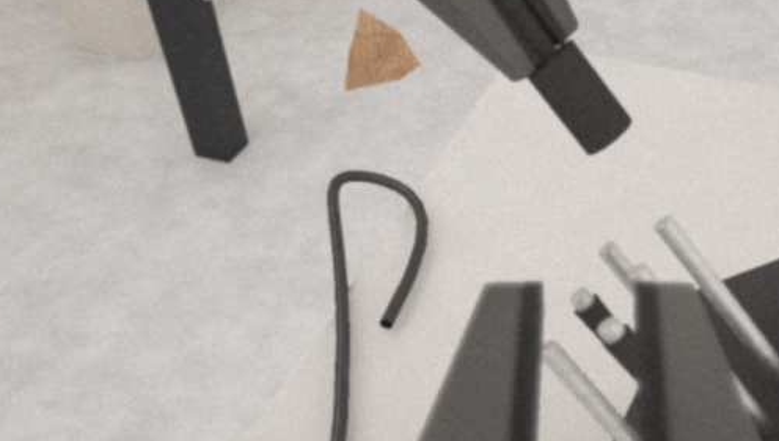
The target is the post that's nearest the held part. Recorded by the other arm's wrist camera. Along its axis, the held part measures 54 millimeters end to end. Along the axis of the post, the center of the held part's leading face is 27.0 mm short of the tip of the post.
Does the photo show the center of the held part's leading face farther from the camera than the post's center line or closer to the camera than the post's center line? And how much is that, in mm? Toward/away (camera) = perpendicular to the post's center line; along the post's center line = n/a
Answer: closer, 5.6 mm
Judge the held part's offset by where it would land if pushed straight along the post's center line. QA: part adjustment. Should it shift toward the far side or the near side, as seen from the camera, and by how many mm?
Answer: Far side, 5.6 mm
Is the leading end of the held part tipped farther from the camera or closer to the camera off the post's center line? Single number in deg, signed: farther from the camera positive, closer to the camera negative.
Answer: 0
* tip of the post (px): (662, 221)
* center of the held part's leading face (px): (610, 137)
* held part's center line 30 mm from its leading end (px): (531, 35)
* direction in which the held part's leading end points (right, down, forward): [0.61, 0.72, 0.35]
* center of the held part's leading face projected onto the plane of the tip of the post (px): (674, 221)
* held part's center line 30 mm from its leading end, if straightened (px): (532, 35)
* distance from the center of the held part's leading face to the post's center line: 6.1 mm
